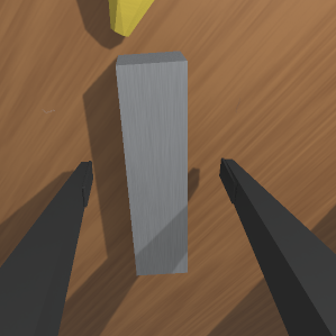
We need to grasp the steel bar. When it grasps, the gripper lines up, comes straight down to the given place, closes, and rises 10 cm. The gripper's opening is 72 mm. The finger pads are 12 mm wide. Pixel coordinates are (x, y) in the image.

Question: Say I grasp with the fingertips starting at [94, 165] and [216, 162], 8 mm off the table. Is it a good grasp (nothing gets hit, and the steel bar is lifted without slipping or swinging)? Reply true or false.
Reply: true
